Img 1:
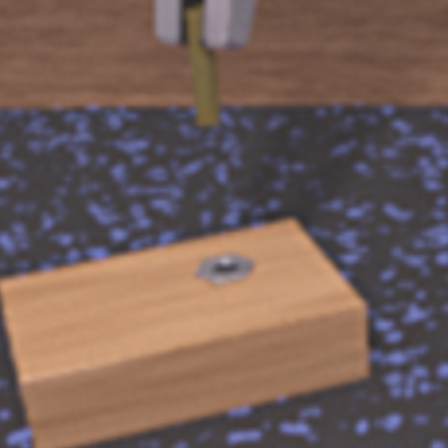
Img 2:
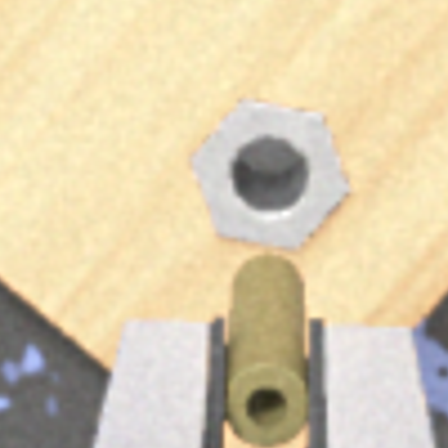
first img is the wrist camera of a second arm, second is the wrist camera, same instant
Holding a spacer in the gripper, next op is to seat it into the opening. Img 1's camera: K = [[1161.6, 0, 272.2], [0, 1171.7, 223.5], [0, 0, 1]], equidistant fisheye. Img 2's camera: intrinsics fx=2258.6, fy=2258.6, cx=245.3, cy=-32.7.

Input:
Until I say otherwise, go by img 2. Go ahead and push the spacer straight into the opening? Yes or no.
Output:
Yes. It's lined up and straight, so guide it straight in.
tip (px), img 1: (209, 122)
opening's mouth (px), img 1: (224, 266)
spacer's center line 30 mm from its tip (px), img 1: (198, 11)
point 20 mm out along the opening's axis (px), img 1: (217, 200)
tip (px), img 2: (268, 289)
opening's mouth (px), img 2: (270, 177)
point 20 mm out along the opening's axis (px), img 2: (268, 224)
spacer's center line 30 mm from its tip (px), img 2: (266, 404)
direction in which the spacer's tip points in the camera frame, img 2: [0.01, -0.15, 0.99]
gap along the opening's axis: 42.5 mm
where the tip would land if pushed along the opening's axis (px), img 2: (270, 177)
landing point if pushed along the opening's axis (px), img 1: (224, 266)
